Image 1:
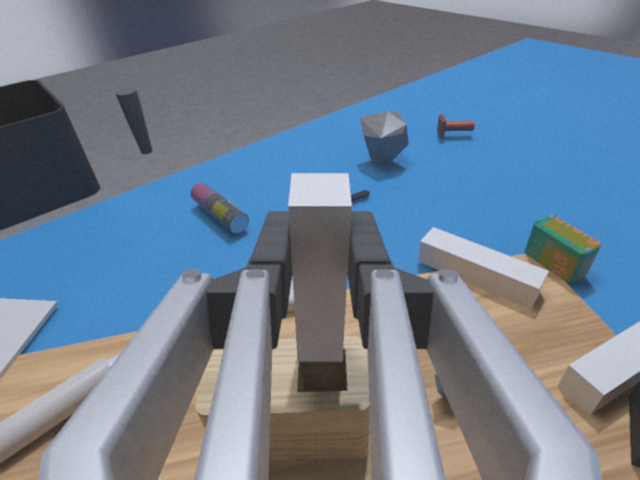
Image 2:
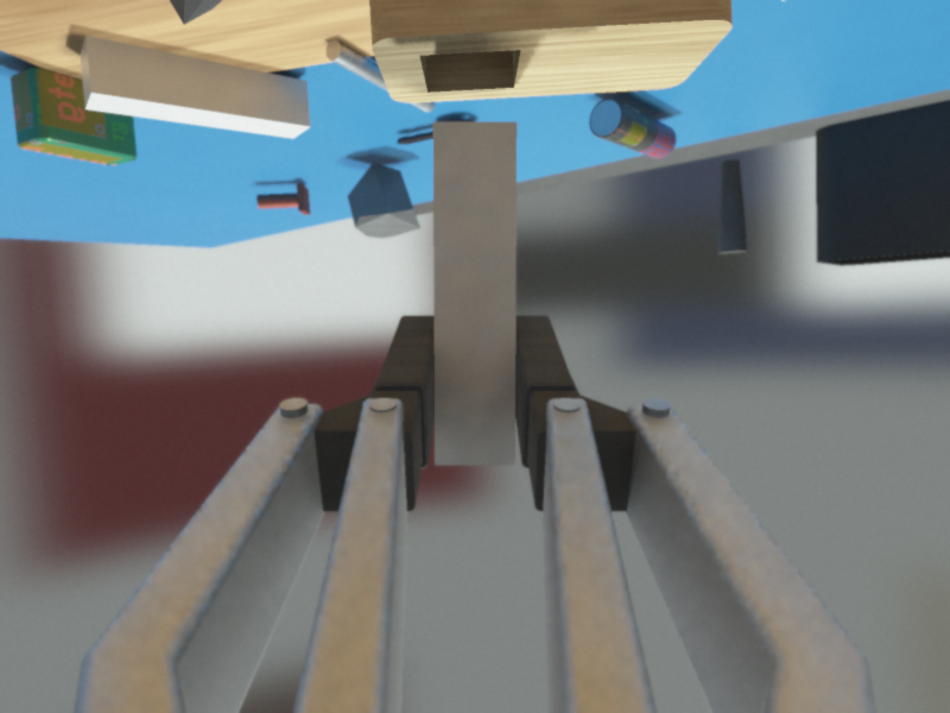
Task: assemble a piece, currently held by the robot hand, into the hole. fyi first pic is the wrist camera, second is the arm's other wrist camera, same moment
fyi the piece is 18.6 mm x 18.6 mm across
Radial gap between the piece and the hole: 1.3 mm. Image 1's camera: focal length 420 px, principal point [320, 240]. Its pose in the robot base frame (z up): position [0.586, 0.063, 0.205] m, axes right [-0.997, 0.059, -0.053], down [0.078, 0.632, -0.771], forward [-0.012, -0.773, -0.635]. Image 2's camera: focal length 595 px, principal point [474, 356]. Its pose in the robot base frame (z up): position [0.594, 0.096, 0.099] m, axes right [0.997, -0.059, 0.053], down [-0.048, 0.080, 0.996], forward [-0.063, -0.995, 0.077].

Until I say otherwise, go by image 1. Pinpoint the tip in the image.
[319, 342]

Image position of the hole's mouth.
[322, 369]

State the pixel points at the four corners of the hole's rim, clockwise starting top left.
[299, 350], [345, 348], [347, 391], [297, 392]

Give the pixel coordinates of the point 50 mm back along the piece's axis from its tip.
[319, 255]

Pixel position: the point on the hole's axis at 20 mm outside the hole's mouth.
[319, 341]

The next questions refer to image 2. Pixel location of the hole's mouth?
[470, 72]

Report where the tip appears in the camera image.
[475, 134]

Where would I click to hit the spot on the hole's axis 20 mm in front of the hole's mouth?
[475, 162]

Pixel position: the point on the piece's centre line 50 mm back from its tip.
[475, 344]

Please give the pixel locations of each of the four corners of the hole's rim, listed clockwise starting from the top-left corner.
[419, 55], [520, 49], [514, 87], [427, 92]

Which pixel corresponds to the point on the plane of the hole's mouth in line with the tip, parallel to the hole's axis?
[472, 81]

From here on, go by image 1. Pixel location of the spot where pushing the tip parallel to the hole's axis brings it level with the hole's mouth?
[321, 359]

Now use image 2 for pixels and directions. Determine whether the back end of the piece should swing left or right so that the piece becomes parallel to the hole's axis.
Right

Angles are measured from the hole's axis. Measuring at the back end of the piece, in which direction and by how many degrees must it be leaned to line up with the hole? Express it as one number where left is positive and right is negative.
-3.0°

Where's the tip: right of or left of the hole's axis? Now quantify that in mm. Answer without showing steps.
Right, 0.3 mm

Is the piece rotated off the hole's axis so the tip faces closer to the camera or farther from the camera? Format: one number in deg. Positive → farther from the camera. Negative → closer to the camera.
-0.1

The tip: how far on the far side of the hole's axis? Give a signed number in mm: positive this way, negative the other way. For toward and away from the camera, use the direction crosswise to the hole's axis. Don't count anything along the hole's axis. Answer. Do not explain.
+5.3

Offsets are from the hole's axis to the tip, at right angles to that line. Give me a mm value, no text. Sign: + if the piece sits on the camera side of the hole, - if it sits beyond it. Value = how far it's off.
-5.3
